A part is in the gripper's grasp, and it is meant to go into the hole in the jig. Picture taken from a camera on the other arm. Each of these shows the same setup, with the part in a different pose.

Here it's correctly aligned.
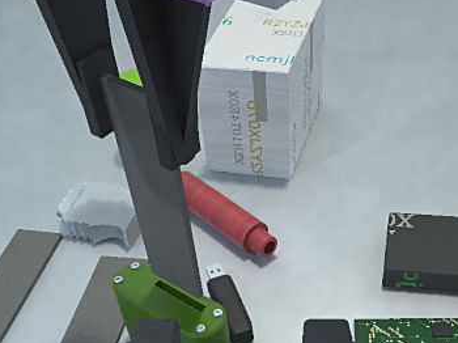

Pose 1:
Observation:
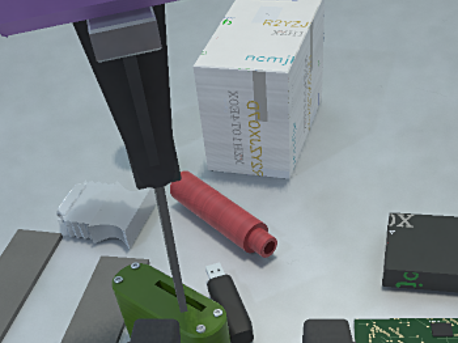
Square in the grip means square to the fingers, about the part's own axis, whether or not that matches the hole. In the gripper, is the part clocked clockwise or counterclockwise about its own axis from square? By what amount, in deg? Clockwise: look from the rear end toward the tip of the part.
0°
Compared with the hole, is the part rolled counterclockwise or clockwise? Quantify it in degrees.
Clockwise, 38°
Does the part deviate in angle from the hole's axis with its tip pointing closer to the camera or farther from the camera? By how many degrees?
Farther, 3°
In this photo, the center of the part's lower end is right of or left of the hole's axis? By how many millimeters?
Right, 0.1 mm
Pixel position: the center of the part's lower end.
[178, 287]
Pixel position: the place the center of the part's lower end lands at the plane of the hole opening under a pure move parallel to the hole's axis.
[181, 301]

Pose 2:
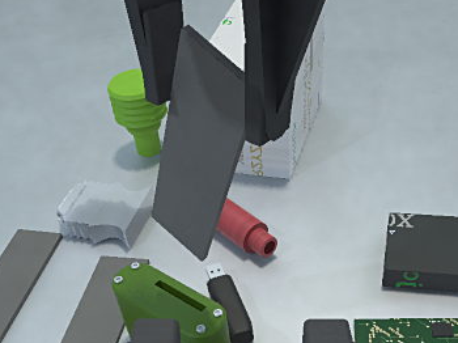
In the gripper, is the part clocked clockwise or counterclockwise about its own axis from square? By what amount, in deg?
0°
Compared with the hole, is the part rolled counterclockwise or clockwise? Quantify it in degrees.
0°
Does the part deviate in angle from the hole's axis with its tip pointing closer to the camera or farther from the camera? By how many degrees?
Farther, 18°
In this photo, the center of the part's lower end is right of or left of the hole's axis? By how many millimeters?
Right, 4.8 mm
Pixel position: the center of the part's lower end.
[178, 237]
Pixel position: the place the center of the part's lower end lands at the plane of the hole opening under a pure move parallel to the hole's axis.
[189, 288]

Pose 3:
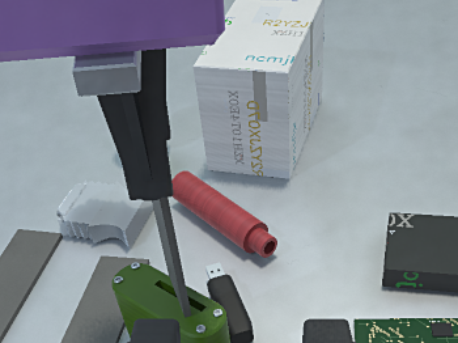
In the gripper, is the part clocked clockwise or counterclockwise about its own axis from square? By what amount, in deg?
Counterclockwise, 13°
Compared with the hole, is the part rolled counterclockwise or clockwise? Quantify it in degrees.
Clockwise, 32°
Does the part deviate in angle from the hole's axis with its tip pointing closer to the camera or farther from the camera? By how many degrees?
Farther, 3°
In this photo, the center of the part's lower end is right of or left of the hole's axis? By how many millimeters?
0.0 mm
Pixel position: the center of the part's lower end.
[179, 294]
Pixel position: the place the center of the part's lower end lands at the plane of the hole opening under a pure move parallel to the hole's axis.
[179, 295]

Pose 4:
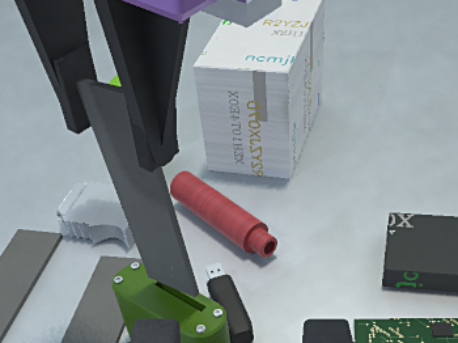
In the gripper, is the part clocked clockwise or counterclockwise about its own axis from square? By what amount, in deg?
Counterclockwise, 2°
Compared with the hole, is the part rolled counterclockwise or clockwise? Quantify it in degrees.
Counterclockwise, 2°
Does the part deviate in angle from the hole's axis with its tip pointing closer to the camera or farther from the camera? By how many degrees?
Closer, 4°
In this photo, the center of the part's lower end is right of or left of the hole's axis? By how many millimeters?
Left, 1.8 mm
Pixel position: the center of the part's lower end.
[173, 285]
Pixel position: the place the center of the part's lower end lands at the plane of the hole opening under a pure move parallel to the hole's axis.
[175, 294]

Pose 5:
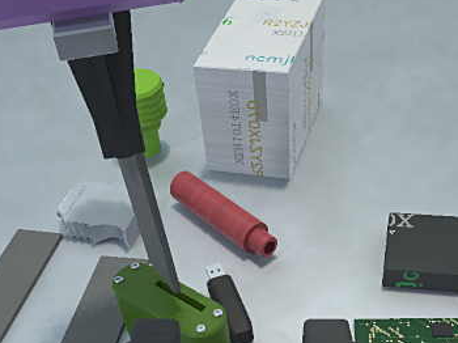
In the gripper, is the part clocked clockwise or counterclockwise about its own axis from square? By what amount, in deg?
Counterclockwise, 19°
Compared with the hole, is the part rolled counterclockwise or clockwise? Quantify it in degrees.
Clockwise, 21°
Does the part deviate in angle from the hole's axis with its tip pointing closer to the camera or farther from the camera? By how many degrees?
Closer, 7°
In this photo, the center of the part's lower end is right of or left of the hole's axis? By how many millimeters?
Left, 4.4 mm
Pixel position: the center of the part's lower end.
[165, 276]
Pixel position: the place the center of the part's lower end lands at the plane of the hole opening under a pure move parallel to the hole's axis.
[168, 288]

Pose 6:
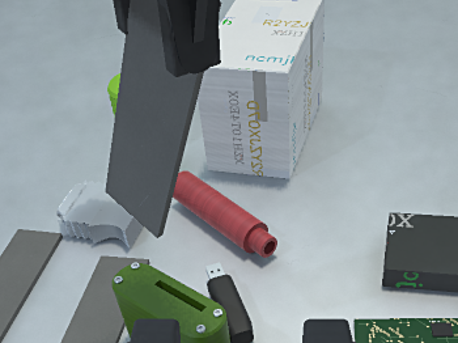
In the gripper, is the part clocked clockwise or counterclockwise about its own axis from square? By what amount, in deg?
Counterclockwise, 22°
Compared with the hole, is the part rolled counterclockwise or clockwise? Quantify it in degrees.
Clockwise, 1°
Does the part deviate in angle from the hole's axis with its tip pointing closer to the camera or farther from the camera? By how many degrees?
Farther, 10°
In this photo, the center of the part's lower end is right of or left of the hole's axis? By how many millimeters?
Left, 10.2 mm
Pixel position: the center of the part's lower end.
[133, 213]
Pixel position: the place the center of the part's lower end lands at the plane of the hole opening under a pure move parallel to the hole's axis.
[157, 299]

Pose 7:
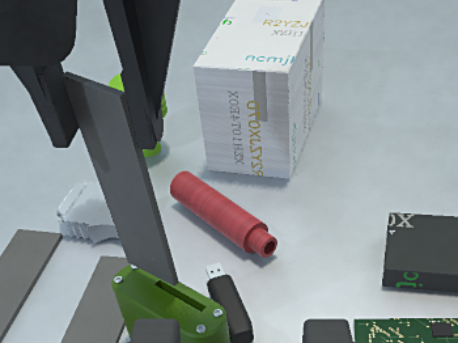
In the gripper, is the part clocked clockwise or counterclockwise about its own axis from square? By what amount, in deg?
Clockwise, 28°
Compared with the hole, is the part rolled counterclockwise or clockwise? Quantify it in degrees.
Counterclockwise, 2°
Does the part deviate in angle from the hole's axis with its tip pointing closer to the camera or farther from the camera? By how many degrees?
Farther, 1°
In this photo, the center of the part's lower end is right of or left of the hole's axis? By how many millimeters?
Left, 9.1 mm
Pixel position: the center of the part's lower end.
[153, 272]
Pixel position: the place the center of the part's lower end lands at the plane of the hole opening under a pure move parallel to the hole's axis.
[155, 280]
